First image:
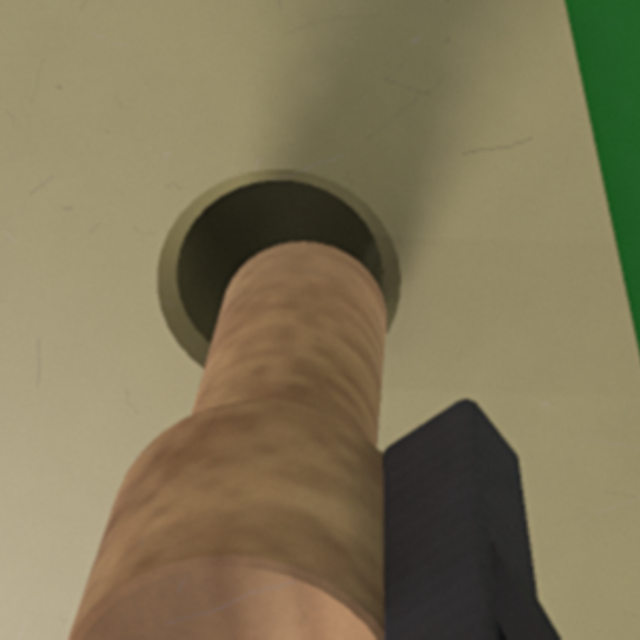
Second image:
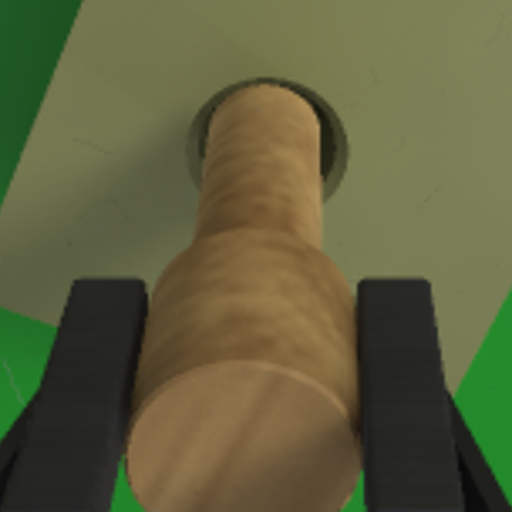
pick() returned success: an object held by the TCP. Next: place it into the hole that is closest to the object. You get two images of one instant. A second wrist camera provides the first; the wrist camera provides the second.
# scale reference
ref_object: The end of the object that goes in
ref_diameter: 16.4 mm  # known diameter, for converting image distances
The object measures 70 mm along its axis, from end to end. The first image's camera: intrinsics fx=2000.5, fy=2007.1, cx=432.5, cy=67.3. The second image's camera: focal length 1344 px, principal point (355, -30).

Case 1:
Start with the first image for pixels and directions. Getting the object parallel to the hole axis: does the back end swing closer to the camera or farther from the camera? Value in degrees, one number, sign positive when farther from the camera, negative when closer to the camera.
3

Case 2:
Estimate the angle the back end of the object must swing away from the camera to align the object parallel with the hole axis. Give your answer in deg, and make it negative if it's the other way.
3

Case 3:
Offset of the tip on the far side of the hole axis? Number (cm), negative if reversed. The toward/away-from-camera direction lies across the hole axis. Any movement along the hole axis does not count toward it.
0.28

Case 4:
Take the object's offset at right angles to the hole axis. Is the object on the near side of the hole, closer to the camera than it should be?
No

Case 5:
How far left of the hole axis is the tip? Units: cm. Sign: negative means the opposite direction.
-0.29

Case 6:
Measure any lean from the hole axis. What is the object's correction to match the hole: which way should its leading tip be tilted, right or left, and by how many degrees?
Left, 2 degrees

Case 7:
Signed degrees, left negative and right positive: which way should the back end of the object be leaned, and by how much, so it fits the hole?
+2°
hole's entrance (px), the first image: (279, 283)
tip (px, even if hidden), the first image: (305, 314)
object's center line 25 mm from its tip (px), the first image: (285, 424)
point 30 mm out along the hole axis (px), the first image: (263, 430)
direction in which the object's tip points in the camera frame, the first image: [0.01, -0.27, 0.96]
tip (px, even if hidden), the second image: (265, 129)
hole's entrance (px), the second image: (267, 152)
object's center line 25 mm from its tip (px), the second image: (258, 220)
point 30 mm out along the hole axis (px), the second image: (259, 255)
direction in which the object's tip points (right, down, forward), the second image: [-0.03, -0.37, 0.93]
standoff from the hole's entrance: 0.06 cm
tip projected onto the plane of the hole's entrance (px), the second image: (265, 128)
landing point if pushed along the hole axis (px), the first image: (305, 311)

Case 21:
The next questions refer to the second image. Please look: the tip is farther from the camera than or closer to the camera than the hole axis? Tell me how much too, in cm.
0.40 cm closer

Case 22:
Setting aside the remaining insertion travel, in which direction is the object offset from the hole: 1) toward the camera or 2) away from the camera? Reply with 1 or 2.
1

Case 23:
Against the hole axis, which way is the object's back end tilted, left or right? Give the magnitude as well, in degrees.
0 degrees

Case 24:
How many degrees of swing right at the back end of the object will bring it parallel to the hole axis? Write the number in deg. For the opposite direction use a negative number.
0
